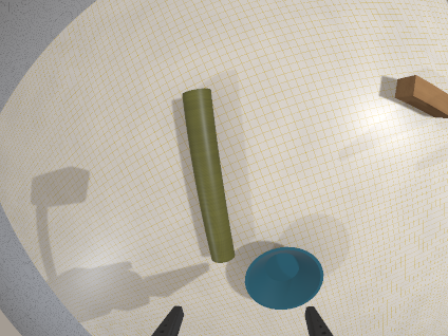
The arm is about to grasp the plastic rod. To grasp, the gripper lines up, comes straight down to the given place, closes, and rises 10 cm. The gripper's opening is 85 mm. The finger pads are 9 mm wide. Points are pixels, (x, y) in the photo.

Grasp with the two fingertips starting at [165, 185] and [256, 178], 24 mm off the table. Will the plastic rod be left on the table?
Yes.
